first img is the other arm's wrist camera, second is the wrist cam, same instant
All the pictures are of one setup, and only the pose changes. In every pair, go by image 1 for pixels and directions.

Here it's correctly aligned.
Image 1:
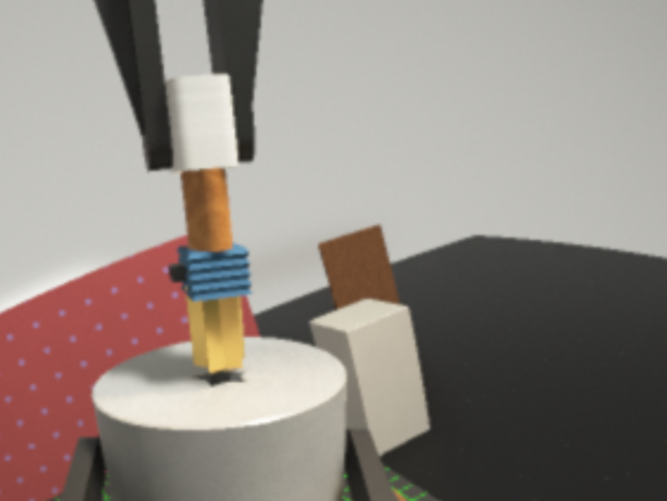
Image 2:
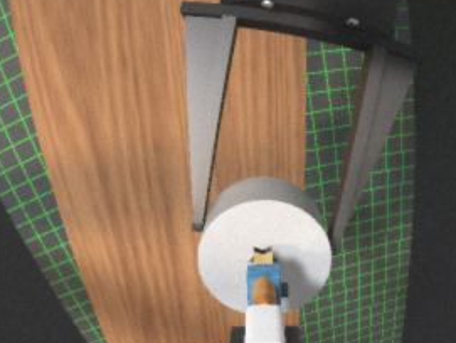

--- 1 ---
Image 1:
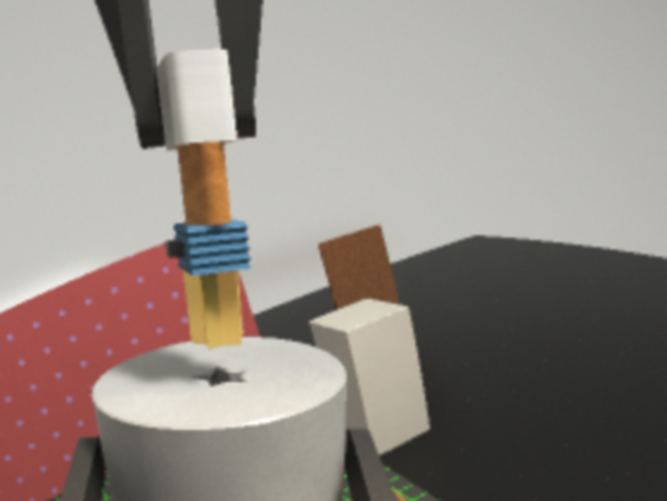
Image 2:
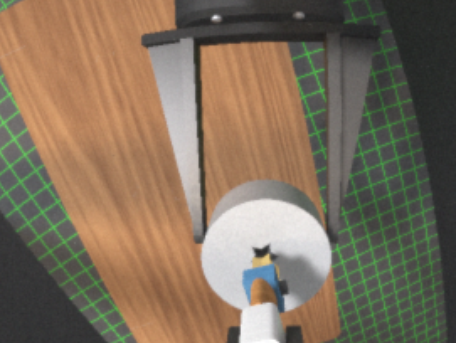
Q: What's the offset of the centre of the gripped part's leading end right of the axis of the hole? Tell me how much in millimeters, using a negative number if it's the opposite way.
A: 0

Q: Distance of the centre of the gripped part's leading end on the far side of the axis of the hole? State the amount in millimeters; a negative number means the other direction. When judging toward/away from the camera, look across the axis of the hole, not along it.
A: 0

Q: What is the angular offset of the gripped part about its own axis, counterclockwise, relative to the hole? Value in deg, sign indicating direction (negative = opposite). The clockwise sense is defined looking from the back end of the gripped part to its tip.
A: 2.0

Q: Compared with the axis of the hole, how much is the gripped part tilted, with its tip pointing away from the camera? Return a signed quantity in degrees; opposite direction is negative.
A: 0.0
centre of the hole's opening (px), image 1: (222, 376)
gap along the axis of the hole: 8 mm

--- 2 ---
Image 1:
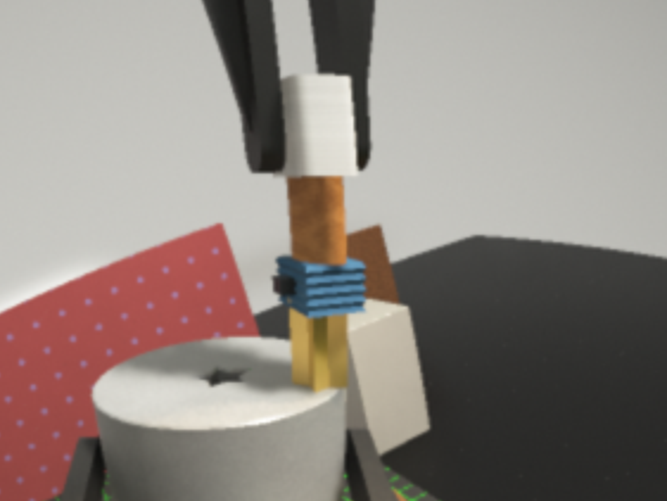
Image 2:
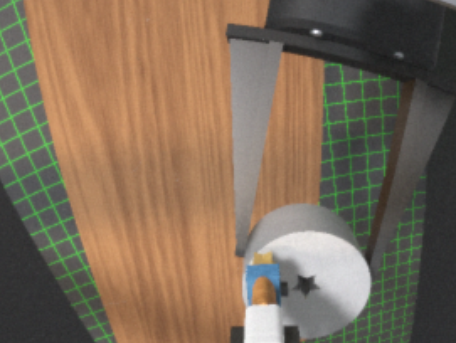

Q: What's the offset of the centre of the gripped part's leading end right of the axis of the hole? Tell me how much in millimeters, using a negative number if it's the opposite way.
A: 21

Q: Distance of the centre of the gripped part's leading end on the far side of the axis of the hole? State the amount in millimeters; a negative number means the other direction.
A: -7

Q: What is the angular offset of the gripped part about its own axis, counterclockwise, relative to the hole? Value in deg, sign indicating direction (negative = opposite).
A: 1.9

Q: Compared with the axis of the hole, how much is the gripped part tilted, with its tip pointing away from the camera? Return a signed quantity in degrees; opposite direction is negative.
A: 0.0
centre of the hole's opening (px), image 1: (222, 376)
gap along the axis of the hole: 0 mm
